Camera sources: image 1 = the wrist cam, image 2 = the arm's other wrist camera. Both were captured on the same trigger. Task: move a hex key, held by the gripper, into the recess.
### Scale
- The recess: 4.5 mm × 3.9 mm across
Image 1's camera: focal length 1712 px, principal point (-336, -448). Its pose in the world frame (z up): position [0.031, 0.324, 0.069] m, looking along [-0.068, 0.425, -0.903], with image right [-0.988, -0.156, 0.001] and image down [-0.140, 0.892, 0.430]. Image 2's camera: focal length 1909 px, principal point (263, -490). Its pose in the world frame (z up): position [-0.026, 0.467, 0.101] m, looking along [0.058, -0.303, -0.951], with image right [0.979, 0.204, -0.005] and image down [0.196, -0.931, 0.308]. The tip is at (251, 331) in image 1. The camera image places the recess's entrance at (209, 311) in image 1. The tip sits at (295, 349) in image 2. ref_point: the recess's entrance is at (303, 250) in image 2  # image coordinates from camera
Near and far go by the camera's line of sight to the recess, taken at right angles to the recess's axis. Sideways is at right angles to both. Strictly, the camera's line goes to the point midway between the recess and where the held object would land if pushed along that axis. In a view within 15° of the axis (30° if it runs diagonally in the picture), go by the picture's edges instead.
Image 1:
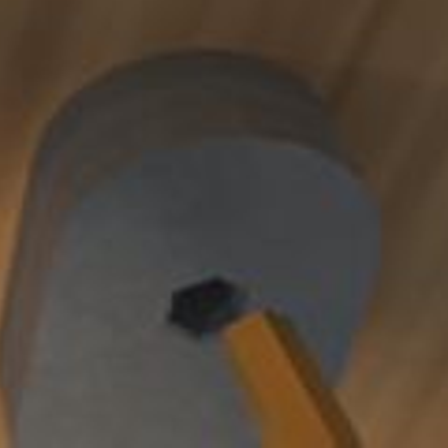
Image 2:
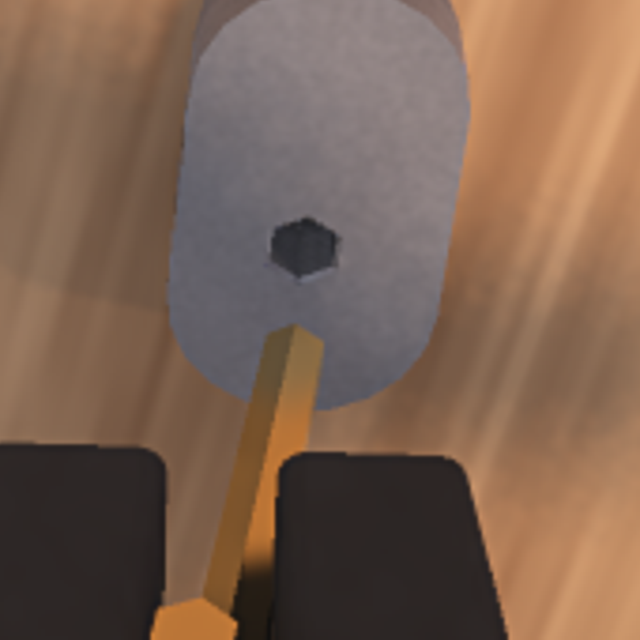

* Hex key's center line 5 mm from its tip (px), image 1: (302, 425)
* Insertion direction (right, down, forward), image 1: [0.00, -0.43, 0.90]
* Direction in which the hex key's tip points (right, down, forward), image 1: [-0.16, -0.46, 0.87]
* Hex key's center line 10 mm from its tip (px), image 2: (266, 476)
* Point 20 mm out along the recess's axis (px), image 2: (309, 522)
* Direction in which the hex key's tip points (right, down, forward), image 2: [0.17, -0.26, 0.95]
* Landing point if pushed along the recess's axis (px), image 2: (294, 298)
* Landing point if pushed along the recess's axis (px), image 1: (226, 262)

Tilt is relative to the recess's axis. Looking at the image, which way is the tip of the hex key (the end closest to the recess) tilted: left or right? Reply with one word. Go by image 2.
right

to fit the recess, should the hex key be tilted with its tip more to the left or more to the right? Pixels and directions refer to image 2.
left

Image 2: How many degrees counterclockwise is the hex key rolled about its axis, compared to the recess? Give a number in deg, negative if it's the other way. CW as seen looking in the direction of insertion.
+4

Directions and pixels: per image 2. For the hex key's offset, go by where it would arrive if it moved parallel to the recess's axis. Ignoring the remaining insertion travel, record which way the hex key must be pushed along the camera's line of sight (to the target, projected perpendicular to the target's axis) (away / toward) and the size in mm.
Toward, 3.5 mm

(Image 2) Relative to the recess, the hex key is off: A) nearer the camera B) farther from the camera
B

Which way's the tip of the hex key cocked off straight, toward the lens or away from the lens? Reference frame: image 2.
Away
